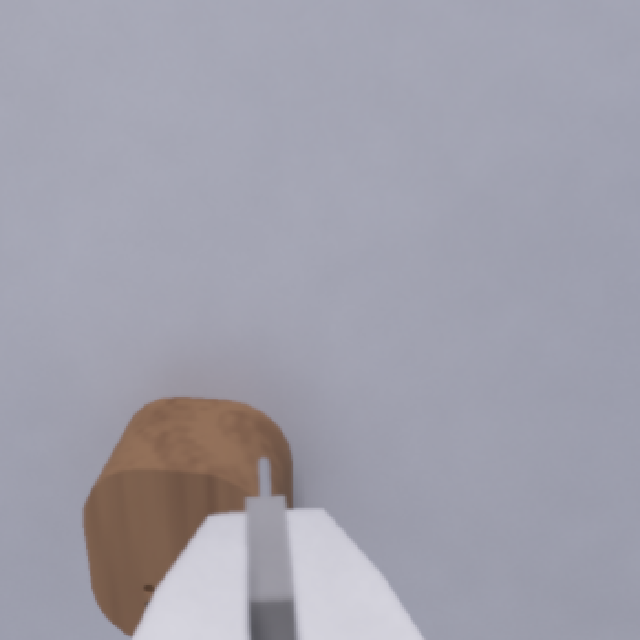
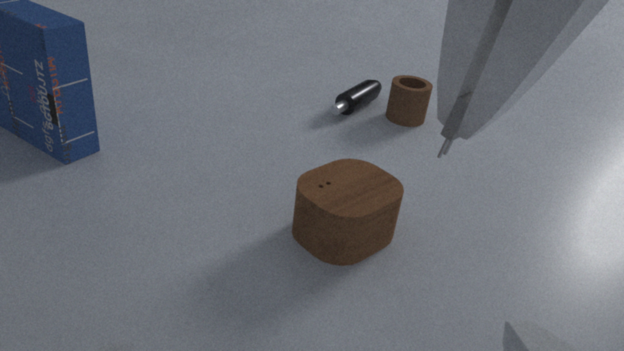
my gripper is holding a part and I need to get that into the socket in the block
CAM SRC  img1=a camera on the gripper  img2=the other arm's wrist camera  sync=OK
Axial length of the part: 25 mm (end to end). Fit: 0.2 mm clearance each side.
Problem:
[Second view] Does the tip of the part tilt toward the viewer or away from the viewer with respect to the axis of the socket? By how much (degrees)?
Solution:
7.2° away

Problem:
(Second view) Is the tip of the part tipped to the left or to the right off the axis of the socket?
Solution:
left

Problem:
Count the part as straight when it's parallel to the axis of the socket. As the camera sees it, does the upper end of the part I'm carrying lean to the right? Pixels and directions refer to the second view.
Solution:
Yes

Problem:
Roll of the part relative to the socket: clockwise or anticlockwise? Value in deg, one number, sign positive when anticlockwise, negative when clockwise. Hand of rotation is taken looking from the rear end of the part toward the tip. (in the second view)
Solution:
1.3

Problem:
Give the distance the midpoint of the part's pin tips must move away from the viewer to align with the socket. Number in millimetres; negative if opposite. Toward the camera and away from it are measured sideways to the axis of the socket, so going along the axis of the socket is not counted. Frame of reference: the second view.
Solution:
-16.1

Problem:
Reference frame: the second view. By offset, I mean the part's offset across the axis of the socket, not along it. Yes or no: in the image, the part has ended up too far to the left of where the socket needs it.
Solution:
No

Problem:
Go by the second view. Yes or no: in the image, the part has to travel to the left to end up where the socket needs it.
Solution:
Yes
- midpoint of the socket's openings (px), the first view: (149, 598)
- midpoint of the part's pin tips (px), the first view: (264, 473)
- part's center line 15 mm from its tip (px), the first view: (268, 559)
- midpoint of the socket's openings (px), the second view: (324, 184)
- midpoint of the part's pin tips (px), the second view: (441, 155)
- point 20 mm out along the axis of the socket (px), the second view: (331, 133)
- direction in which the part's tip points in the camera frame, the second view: [-0.22, 0.73, 0.64]
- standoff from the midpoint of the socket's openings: 11.4 mm
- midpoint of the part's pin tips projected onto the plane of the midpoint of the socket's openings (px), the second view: (434, 182)
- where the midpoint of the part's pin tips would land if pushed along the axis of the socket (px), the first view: (276, 424)

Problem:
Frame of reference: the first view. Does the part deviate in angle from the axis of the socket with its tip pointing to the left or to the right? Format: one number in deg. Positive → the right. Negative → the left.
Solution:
-10.7

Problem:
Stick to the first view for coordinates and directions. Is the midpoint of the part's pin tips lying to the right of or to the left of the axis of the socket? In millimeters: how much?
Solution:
9.9 mm right

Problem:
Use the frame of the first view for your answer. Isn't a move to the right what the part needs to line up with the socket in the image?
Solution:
No
